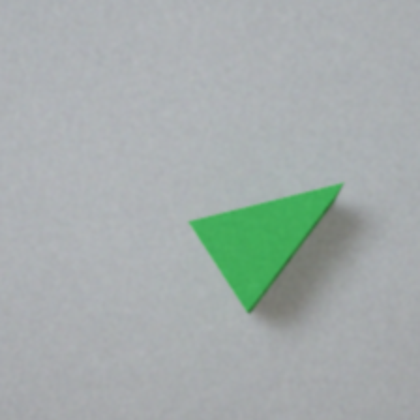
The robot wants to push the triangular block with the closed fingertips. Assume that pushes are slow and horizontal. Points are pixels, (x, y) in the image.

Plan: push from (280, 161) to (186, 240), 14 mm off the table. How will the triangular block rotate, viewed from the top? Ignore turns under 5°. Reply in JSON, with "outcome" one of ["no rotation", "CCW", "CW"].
{"outcome": "CCW"}
